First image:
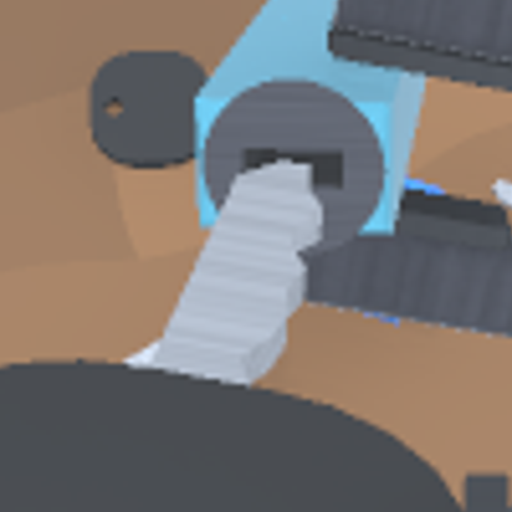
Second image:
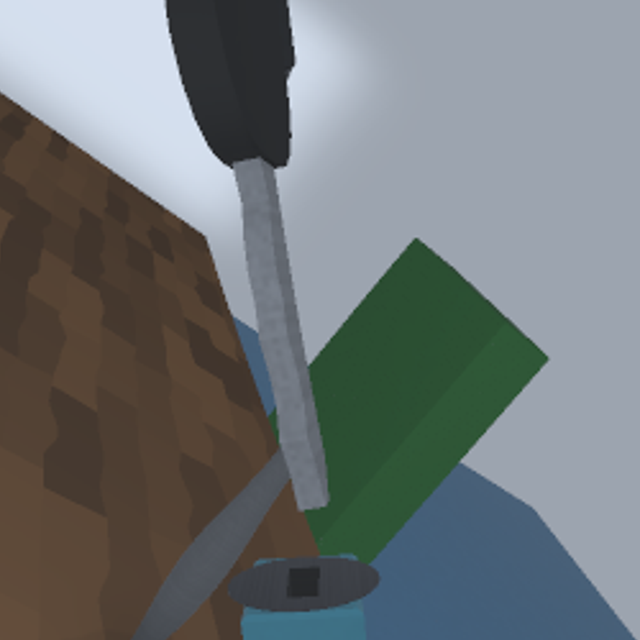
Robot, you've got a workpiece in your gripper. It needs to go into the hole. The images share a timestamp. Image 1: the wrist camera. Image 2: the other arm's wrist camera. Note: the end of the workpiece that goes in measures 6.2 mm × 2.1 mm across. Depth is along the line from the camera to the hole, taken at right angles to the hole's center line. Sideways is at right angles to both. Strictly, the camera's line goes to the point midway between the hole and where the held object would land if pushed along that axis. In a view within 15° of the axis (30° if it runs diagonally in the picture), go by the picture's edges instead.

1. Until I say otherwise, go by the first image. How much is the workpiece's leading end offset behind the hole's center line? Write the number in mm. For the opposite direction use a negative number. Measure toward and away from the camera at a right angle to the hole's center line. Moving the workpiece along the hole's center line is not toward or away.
-2

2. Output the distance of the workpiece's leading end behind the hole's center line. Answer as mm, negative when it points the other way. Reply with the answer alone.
-2

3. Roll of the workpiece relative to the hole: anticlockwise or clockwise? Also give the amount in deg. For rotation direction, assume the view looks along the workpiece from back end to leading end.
Clockwise, 8°

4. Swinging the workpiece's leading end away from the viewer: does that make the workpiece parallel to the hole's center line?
Yes

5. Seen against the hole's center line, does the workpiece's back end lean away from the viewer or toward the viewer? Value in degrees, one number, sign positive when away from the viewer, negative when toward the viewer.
8

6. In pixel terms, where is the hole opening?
x=293, y=168

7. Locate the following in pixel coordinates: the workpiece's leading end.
x=294, y=178

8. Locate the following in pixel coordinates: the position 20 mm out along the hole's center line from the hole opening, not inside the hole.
x=246, y=275

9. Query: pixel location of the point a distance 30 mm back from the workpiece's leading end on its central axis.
x=188, y=451

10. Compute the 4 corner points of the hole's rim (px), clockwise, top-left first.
x=243, y=148, x=343, y=151, x=343, y=188, x=244, y=184

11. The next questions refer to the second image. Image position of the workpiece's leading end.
x=314, y=505

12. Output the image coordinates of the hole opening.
x=303, y=582

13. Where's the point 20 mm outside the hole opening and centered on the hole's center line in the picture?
x=285, y=327

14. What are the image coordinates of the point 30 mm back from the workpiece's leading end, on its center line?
x=245, y=113

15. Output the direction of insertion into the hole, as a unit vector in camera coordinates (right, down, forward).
[0.02, 0.99, 0.16]

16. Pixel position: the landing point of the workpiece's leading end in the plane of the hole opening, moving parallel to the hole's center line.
x=320, y=585

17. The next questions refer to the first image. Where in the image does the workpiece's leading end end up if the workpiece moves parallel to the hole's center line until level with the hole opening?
x=307, y=148
